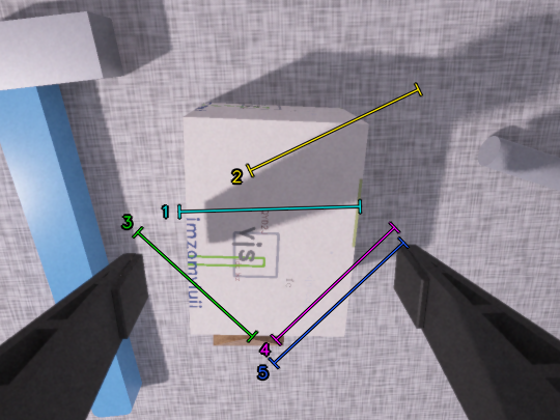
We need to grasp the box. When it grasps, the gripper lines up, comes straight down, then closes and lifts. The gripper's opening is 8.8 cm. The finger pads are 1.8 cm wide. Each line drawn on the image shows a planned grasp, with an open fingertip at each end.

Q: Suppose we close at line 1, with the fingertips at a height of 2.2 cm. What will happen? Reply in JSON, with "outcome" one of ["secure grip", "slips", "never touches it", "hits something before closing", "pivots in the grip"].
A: {"outcome": "secure grip"}
